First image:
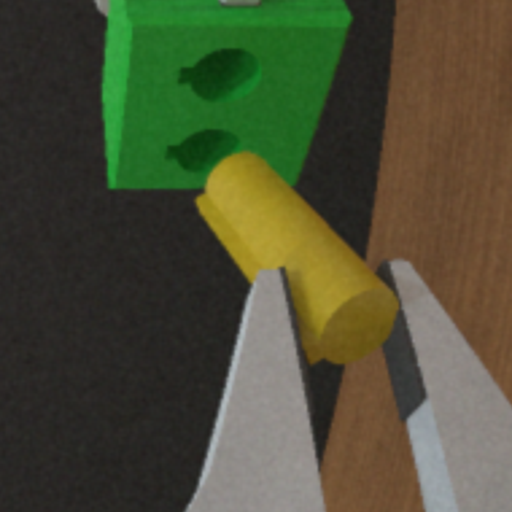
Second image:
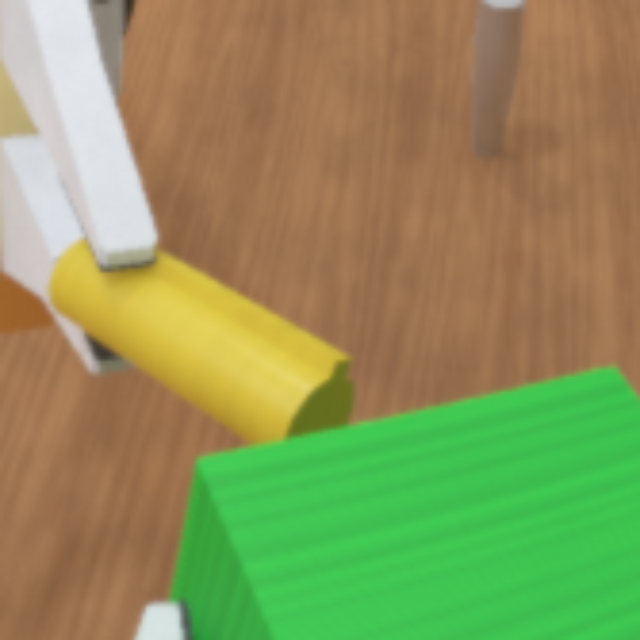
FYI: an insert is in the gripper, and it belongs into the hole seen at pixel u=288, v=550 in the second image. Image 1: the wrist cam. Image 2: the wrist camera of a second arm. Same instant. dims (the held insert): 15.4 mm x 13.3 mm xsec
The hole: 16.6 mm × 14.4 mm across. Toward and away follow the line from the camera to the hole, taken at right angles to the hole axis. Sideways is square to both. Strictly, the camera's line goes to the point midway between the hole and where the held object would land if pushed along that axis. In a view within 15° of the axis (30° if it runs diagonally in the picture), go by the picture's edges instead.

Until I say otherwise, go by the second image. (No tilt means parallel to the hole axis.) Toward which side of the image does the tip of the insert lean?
Right
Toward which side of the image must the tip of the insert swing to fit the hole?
Left
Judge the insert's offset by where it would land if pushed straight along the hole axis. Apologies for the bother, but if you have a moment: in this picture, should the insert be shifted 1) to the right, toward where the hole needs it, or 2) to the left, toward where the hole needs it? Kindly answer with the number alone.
2
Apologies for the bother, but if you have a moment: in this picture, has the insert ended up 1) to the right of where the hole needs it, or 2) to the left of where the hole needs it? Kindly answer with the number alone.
1
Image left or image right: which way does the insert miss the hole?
Image right
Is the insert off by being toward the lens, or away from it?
Away from the lens, 6.9 mm.
